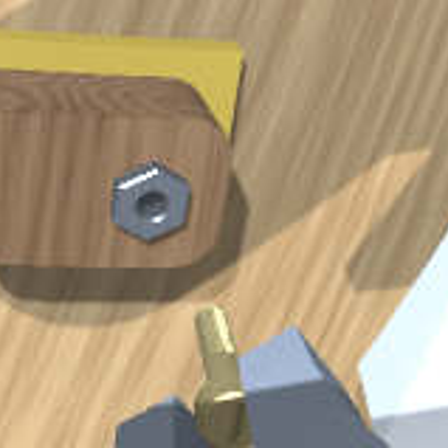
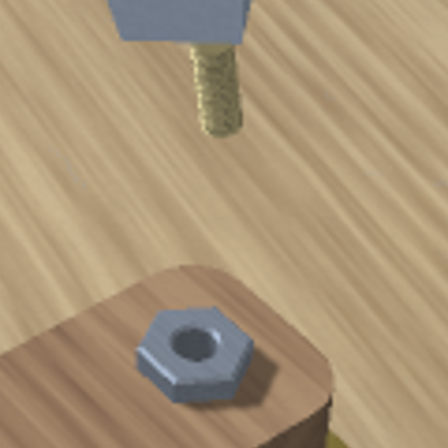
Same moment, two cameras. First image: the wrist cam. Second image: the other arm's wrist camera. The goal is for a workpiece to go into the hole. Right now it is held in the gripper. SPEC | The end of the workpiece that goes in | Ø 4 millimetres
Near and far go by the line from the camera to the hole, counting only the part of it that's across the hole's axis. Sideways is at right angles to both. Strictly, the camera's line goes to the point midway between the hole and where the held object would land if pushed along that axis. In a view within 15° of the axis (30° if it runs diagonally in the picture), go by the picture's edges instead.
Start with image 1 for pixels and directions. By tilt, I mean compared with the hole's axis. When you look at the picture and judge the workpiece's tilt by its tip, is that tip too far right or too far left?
The tip is too far right.

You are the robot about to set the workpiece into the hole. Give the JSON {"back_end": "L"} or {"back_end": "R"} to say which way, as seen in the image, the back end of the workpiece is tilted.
{"back_end": "L"}

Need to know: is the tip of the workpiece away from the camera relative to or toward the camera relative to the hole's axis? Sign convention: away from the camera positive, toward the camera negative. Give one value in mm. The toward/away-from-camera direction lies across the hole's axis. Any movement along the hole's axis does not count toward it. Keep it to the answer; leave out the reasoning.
1

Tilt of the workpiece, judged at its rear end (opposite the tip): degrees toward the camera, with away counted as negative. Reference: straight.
7°

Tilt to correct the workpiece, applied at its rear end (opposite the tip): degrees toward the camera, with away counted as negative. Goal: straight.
-7°

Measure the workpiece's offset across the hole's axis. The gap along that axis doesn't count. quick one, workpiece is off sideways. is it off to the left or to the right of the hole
to the right

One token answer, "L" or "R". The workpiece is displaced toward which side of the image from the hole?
R

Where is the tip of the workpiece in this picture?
[210, 318]

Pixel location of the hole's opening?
[152, 206]

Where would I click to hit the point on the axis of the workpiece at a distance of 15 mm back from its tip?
[227, 388]

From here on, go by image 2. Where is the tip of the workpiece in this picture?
[222, 124]

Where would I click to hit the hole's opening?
[195, 342]

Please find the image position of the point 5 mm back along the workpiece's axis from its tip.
[217, 84]

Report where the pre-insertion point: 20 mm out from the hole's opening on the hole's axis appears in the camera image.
[206, 194]

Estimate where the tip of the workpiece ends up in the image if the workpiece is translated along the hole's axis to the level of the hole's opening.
[206, 337]

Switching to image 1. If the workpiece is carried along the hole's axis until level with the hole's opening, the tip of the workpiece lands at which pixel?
[161, 207]

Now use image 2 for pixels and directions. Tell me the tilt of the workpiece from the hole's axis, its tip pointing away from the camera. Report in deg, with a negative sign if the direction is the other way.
3

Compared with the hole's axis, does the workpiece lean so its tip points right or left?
right

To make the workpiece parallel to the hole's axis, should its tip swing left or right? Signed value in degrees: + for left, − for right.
9
